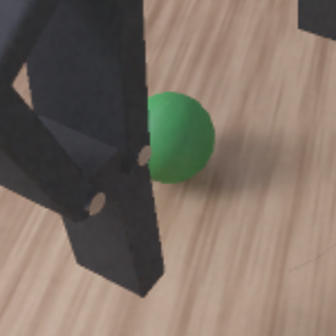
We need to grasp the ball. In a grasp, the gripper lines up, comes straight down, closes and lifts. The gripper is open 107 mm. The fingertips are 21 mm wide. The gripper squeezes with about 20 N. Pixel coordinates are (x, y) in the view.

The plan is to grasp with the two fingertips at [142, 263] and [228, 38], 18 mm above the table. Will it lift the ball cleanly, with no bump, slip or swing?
Yes.
